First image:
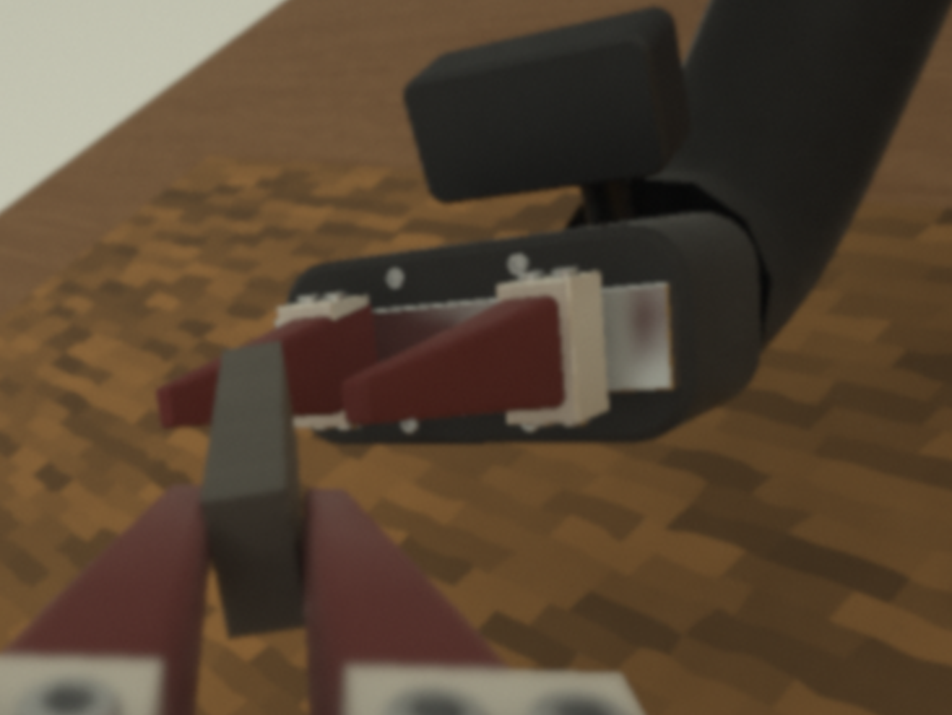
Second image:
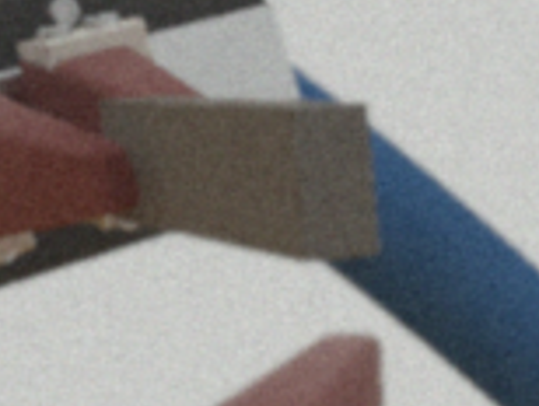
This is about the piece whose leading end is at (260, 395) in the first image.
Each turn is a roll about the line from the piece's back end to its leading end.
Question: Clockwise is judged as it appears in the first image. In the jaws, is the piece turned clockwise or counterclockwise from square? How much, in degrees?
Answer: counterclockwise, 11.2 degrees
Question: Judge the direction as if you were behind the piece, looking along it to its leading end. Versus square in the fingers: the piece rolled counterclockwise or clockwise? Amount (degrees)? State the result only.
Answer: counterclockwise, 11.2 degrees
